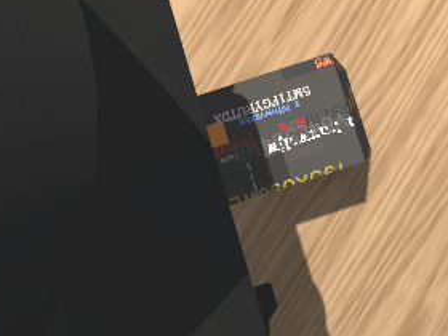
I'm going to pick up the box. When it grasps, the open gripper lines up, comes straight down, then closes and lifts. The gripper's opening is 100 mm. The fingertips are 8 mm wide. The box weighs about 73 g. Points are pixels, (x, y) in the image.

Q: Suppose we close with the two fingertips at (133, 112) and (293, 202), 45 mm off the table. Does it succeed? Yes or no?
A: No
